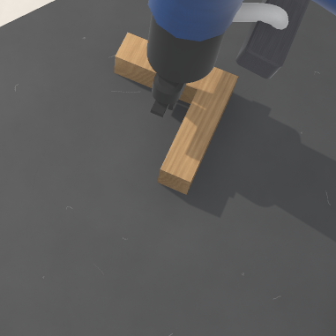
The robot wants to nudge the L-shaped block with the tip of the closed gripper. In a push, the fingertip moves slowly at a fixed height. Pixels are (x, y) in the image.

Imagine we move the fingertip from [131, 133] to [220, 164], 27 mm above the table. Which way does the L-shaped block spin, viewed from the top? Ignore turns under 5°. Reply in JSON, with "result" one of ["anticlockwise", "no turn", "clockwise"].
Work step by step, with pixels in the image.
In the image, it goes mostly right.
The center of mass is at [182, 103]. Projected to the push's height, it's at [183, 98].
The push's line passes below the center of mass.
Pushing right, below the center of mass, turns it counterclockwise.
Answer: {"result": "anticlockwise"}
